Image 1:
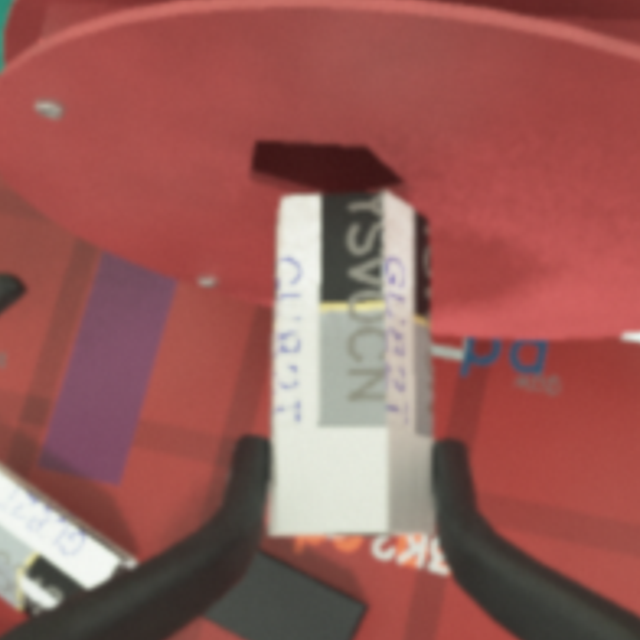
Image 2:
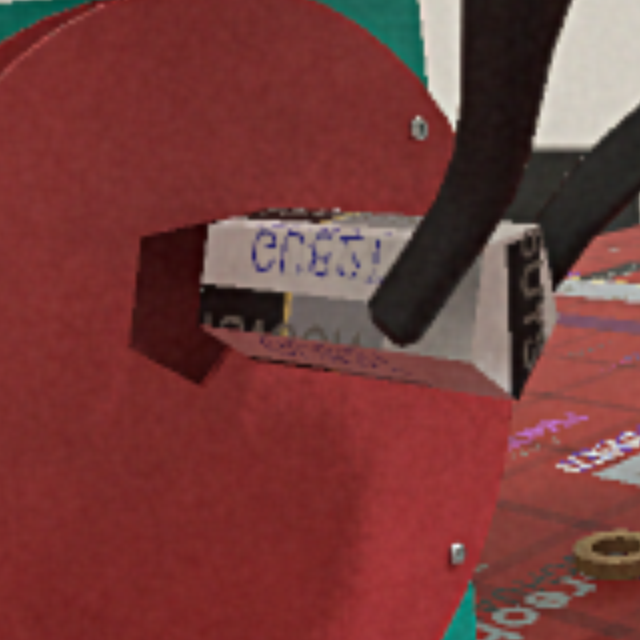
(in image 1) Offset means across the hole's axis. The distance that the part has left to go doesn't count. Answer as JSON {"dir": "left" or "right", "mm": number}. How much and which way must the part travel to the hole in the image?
{"dir": "left", "mm": 4.1}
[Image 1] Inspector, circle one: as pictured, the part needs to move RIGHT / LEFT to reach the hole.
Left
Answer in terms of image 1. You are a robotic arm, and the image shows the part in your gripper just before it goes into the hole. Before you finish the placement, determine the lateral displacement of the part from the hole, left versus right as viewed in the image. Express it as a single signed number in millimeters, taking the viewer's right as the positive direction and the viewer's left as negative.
+4.1 mm
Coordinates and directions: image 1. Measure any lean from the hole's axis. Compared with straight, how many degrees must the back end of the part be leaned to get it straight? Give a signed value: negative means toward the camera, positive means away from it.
-2°
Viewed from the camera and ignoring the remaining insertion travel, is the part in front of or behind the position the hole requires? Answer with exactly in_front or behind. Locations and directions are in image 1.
in_front
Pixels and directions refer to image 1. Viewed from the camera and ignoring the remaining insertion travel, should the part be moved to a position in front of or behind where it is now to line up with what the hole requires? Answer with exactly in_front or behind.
behind
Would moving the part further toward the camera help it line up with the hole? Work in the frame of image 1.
No
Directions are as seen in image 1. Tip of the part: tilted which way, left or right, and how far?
8° to the left
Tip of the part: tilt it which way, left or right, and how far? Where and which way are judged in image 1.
8° to the right
